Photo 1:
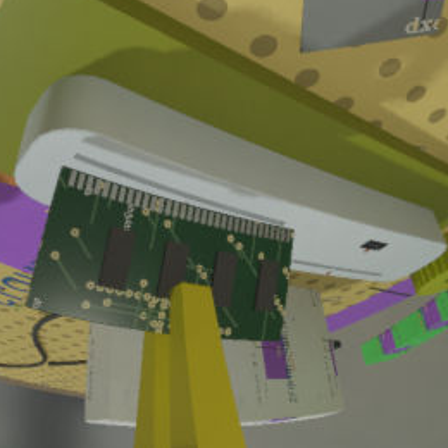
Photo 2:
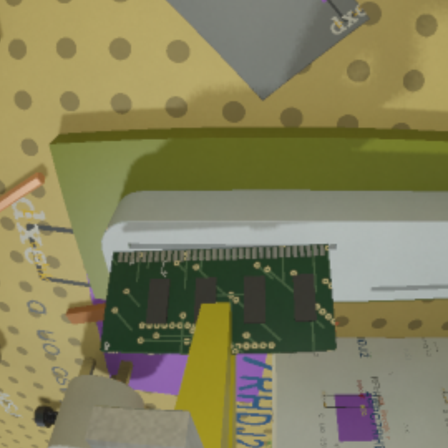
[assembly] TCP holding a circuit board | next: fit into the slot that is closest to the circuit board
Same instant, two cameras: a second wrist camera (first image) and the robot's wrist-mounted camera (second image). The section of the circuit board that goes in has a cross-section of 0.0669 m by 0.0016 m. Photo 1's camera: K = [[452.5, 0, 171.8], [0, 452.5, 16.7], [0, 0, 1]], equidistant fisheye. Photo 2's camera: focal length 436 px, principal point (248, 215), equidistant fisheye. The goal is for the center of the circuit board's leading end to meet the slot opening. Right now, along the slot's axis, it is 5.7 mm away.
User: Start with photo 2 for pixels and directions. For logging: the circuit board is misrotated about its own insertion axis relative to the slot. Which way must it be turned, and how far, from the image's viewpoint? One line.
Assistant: clockwise 3.5 degrees

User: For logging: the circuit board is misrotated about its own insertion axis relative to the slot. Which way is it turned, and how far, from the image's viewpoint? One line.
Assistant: counterclockwise 3.5 degrees

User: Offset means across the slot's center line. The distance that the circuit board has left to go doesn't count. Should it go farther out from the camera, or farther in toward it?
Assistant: Farther out from the camera, 3.2 mm.

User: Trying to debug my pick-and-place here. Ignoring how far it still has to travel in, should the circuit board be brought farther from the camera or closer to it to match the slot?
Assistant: Farther

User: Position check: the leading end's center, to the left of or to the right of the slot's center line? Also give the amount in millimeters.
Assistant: 4.1 mm left

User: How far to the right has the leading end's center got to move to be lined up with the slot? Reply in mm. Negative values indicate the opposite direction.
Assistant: 4.1

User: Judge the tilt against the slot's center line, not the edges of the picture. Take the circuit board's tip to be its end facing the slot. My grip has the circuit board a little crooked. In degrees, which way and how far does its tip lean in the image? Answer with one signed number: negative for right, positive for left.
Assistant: 4.7°

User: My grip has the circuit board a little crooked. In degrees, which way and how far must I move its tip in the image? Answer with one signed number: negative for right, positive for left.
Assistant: -4.7°

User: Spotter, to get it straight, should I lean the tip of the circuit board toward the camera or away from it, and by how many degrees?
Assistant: Away from the camera, 24.0°

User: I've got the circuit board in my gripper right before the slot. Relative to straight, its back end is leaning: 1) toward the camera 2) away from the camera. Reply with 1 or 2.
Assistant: 2

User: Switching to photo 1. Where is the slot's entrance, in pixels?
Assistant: (193, 197)

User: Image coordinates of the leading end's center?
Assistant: (191, 205)

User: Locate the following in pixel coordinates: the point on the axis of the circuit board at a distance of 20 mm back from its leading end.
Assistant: (177, 284)

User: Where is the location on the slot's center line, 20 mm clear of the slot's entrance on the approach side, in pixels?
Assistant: (198, 265)

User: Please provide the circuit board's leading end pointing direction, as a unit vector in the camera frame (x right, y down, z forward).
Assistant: [0.18, -0.81, 0.56]

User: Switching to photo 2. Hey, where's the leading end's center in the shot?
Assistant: (216, 249)

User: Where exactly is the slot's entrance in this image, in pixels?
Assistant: (230, 247)

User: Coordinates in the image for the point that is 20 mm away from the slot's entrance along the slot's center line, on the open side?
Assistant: (226, 291)

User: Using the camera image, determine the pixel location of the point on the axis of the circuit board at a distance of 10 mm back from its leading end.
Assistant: (215, 279)

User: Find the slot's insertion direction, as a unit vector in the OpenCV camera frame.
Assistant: [0.03, -0.57, 0.82]

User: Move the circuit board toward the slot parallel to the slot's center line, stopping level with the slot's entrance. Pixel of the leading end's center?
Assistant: (218, 237)

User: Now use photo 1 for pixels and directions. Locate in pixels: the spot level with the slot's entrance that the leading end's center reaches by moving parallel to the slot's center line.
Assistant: (190, 186)

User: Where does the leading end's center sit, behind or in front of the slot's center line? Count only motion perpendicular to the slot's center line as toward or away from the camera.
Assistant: in front

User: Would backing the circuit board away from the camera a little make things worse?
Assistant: No
